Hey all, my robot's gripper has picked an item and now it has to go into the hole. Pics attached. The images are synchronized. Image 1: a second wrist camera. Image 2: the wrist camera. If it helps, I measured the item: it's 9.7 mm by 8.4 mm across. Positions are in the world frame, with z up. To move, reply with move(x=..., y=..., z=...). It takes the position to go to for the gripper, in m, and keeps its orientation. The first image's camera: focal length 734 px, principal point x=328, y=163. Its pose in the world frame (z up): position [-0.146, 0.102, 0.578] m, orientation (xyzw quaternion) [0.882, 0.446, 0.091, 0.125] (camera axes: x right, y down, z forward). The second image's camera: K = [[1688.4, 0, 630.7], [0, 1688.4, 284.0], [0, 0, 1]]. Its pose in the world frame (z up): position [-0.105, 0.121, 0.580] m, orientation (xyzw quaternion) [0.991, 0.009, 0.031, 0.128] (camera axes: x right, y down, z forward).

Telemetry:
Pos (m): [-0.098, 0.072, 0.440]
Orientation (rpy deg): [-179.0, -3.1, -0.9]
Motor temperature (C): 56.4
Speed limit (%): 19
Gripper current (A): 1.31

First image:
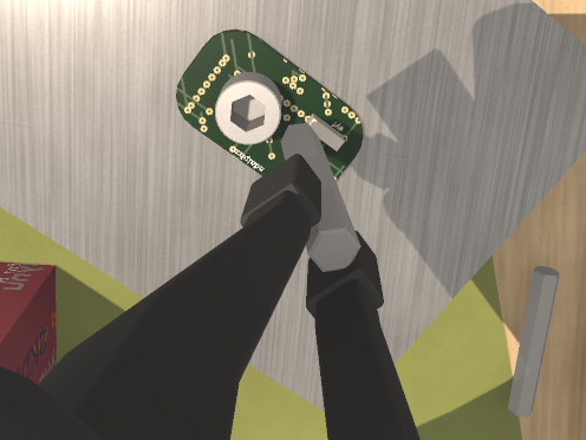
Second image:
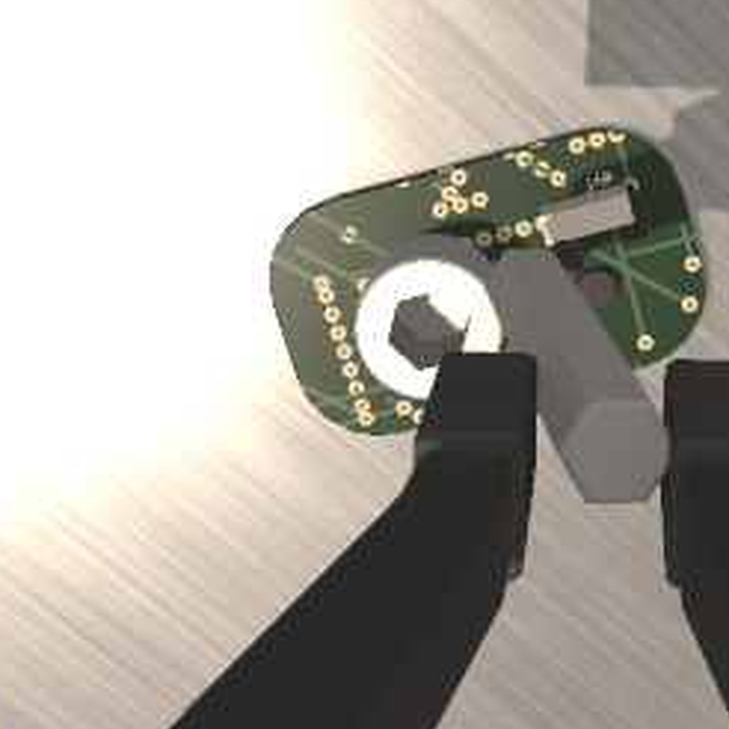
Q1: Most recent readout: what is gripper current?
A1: 1.31 A

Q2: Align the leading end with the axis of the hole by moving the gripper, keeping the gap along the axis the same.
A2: move(x=-0.109, y=0.064, z=0.440)
